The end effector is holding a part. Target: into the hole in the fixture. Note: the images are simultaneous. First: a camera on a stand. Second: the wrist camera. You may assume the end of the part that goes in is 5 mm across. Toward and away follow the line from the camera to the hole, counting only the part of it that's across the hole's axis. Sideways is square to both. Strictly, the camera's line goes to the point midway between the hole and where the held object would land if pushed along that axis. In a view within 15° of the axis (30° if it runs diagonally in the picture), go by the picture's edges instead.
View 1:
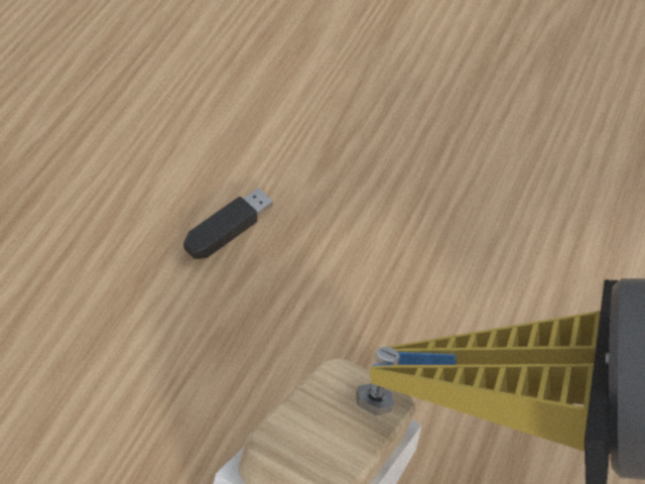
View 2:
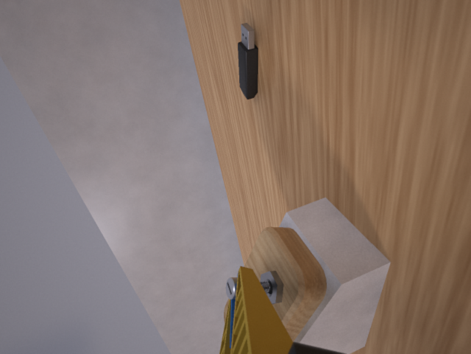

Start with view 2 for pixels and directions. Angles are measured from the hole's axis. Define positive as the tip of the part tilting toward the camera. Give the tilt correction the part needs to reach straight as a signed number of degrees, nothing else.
-2
